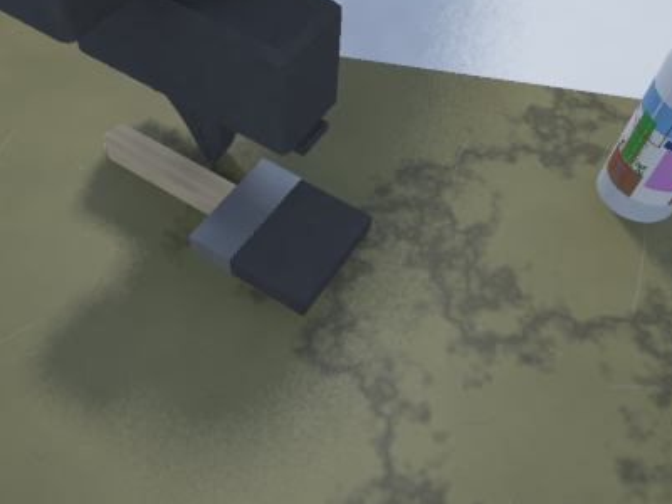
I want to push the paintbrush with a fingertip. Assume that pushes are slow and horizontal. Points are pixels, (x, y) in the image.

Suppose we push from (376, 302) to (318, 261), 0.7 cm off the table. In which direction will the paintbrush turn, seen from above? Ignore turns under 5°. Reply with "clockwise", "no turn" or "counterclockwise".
no turn
